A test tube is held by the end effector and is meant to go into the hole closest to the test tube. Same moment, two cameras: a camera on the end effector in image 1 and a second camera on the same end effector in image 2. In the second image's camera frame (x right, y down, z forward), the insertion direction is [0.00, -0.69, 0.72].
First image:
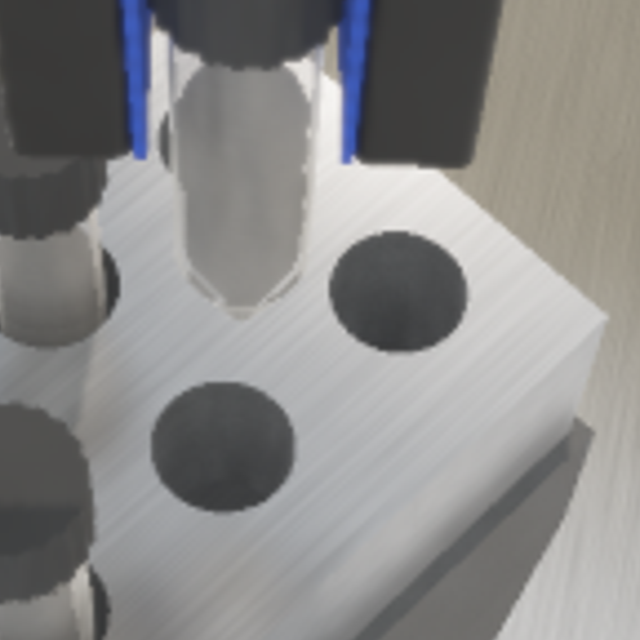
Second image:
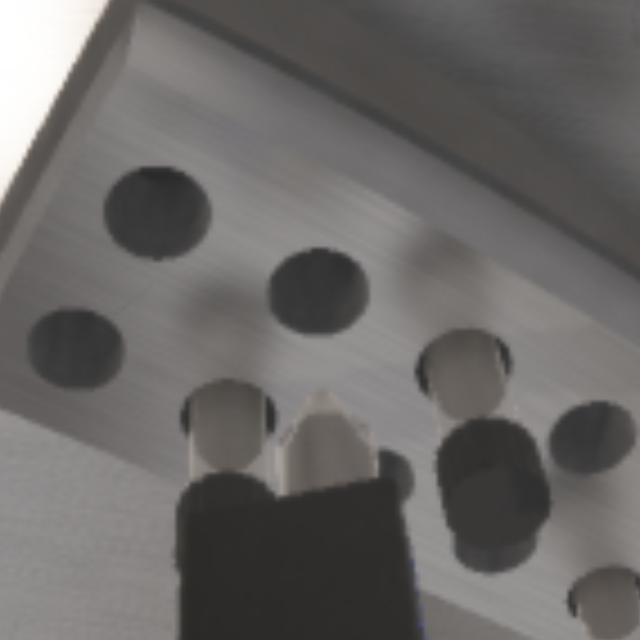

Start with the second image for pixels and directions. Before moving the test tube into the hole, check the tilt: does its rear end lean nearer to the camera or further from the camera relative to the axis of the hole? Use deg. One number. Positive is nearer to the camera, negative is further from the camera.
0
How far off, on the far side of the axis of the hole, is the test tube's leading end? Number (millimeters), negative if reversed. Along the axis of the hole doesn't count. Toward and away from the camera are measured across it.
-1.3
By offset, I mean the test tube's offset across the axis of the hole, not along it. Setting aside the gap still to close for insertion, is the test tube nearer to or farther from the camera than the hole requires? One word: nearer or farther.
nearer
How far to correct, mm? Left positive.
-0.8 mm
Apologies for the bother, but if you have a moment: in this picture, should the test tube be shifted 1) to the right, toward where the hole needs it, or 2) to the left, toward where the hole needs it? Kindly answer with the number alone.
1
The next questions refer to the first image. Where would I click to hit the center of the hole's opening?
(223,446)
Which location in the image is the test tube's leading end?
(241,307)
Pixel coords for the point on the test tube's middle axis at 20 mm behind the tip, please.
(243,163)
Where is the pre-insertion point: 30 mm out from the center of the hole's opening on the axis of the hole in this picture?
(223,270)
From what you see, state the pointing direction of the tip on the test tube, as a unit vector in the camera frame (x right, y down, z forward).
[-0.08, 0.40, 0.91]
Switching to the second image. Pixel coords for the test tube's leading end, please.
(321,399)
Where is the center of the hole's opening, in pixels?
(318,293)
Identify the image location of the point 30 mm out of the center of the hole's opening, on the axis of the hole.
(334,447)
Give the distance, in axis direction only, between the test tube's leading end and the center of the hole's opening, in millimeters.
23.4
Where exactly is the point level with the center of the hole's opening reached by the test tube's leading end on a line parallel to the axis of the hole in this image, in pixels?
(310,285)
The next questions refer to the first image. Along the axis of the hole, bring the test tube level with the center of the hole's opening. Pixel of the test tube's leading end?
(239,439)
